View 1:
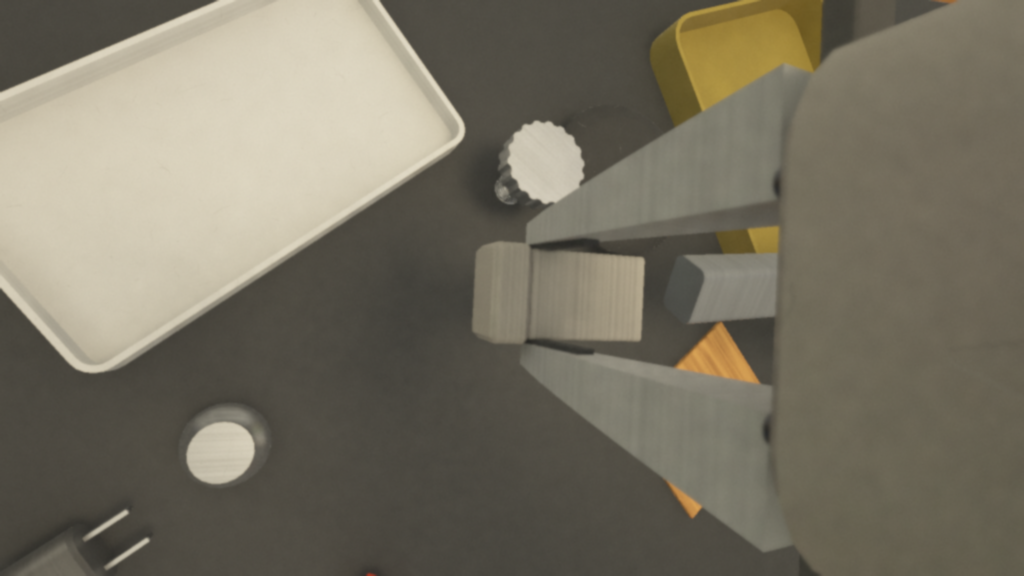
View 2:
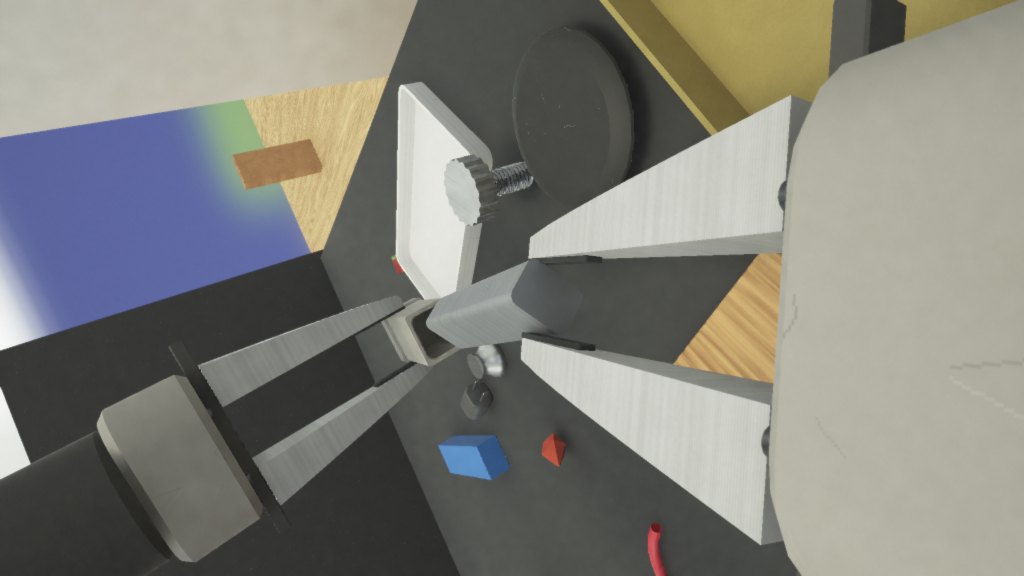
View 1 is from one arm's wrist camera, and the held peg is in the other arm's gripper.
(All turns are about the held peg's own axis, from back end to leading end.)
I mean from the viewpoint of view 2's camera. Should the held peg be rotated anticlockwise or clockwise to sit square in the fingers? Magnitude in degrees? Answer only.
anticlockwise, 29°
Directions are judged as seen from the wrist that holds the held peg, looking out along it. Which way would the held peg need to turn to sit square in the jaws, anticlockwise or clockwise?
anticlockwise
